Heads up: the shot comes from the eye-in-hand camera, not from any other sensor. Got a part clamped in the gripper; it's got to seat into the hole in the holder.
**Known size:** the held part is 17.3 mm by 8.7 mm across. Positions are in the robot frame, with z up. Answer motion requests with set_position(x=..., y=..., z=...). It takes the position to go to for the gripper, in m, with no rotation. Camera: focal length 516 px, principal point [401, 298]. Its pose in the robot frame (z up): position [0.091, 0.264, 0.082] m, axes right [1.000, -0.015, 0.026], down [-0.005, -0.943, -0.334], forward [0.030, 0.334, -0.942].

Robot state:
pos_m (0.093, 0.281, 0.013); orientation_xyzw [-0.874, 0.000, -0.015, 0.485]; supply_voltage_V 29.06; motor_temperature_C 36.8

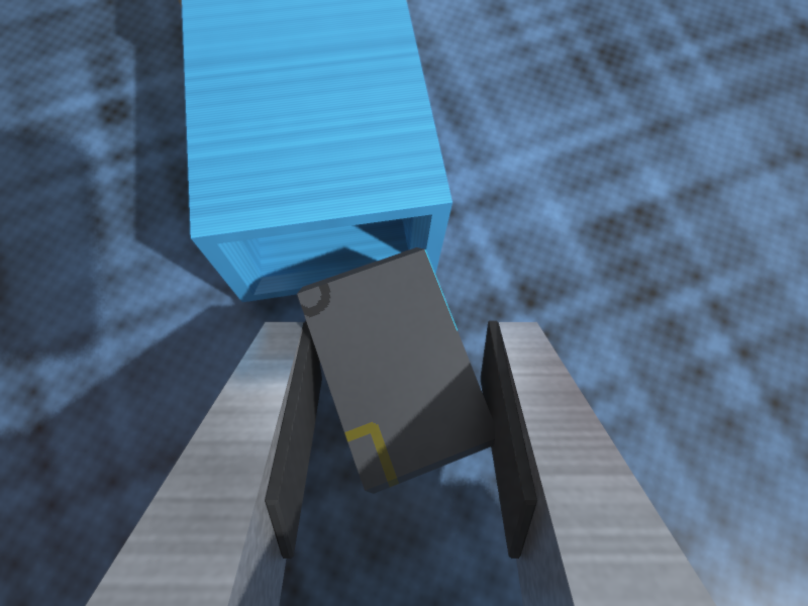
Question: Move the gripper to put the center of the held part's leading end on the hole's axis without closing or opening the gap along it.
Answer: set_position(x=0.090, y=0.280, z=0.010)
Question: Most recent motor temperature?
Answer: 36.8 C
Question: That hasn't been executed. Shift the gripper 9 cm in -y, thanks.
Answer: set_position(x=0.093, y=0.191, z=0.013)
